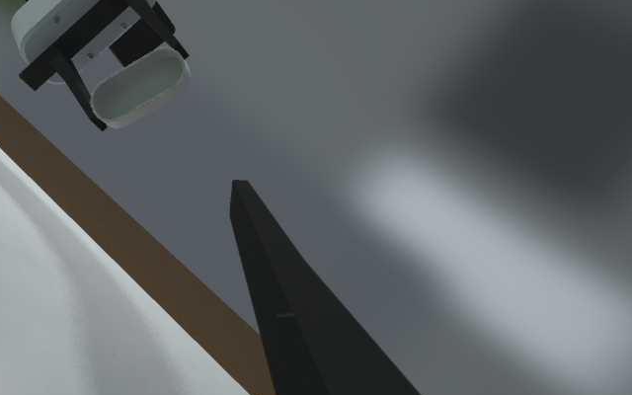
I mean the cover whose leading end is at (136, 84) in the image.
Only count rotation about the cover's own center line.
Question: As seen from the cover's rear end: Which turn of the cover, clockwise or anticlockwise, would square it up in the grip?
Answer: clockwise
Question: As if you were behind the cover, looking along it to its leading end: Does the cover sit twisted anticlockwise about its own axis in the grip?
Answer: yes
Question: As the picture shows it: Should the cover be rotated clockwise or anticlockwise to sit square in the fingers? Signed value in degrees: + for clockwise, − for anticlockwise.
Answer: -12
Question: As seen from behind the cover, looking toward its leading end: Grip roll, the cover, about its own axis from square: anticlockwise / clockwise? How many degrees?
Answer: anticlockwise, 12°
